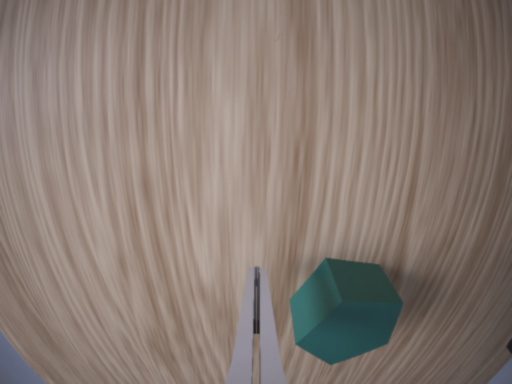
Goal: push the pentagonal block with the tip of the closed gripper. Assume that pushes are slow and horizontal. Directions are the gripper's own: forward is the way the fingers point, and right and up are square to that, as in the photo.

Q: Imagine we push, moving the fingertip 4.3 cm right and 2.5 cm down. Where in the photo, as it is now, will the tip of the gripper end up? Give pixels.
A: (337, 306)

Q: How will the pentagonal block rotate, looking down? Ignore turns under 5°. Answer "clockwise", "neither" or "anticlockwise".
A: neither
